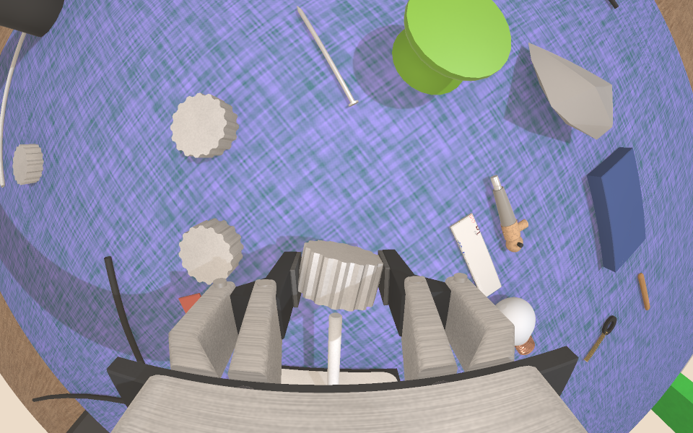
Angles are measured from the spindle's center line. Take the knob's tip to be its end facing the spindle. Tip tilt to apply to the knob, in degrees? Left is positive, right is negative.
-10°
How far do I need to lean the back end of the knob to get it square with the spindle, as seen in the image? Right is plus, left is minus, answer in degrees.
-10°
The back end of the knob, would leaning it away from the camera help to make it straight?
No
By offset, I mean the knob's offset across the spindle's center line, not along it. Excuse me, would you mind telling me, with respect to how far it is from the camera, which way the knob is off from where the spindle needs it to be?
Too near the camera
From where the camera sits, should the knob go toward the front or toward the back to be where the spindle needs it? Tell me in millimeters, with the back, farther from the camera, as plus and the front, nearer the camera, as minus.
+7 mm
